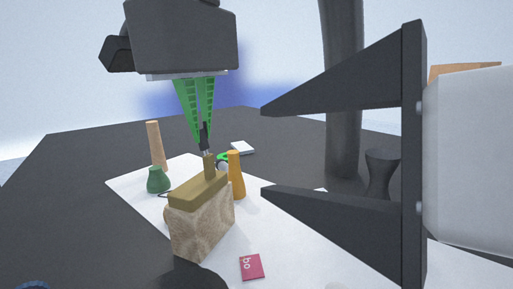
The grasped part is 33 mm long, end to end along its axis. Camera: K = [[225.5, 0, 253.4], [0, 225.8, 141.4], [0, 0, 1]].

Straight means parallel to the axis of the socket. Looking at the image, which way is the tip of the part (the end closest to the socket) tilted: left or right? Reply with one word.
right

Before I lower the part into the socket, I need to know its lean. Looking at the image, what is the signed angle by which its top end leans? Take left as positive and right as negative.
8°
